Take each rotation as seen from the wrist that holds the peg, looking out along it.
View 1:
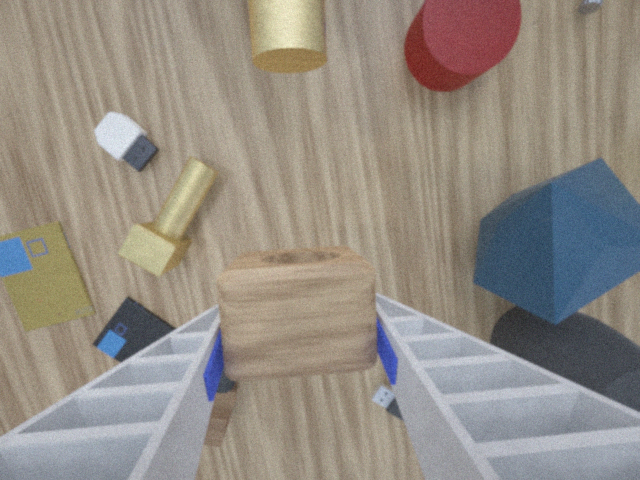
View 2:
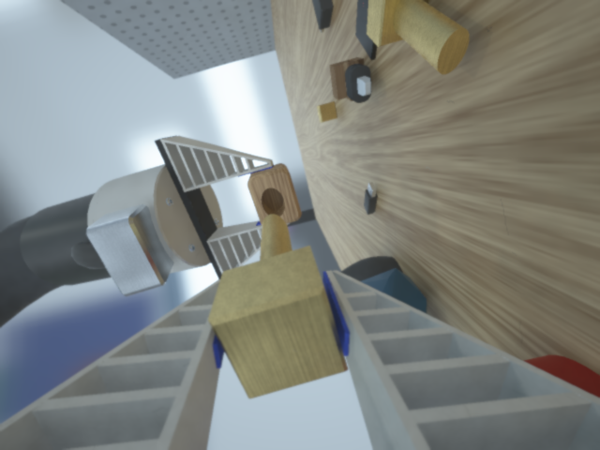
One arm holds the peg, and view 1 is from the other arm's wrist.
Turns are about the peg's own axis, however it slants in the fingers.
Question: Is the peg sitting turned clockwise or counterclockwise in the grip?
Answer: counterclockwise
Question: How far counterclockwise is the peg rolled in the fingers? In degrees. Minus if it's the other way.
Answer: 14.2
